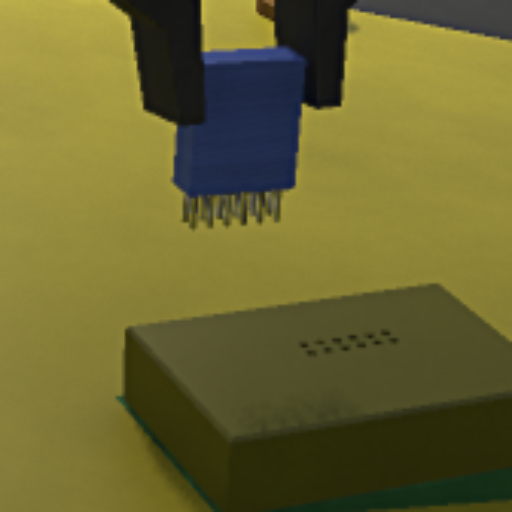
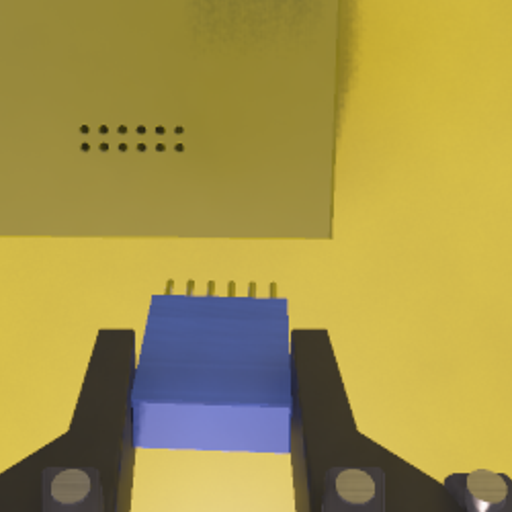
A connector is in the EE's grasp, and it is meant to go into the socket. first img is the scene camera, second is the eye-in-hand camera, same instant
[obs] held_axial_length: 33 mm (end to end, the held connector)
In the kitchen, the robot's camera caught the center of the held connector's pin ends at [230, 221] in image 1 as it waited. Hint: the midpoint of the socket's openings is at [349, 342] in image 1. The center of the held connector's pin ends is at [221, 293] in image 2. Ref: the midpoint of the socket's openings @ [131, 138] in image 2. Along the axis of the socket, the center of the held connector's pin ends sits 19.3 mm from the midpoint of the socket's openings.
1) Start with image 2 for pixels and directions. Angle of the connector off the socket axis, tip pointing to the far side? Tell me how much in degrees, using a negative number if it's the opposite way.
-0.9
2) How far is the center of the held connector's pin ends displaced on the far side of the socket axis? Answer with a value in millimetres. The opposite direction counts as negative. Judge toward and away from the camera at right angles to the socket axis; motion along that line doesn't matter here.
+18.0
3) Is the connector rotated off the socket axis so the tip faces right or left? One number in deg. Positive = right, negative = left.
+2.1
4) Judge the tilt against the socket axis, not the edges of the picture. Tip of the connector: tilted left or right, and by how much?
Right by 2.1°
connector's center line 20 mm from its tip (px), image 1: [238, 122]
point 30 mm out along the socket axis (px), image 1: [359, 196]
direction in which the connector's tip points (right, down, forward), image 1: [-0.07, 0.92, 0.39]
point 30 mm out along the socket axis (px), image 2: [112, 214]
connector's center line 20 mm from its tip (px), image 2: [215, 367]
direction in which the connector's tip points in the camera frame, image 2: [0.05, -0.28, 0.96]
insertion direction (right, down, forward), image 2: [0.02, -0.27, 0.96]
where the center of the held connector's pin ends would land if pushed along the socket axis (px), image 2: [222, 237]
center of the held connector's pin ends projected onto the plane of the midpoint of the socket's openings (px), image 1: [226, 312]
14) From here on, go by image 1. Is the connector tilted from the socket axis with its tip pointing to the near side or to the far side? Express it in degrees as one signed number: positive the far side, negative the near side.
-1.6
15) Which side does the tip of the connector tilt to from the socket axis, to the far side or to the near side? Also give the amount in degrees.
near side, 1.6°
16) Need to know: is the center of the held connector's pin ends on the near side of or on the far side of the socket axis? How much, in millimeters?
far side, 10.5 mm
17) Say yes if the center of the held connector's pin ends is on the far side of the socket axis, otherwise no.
yes
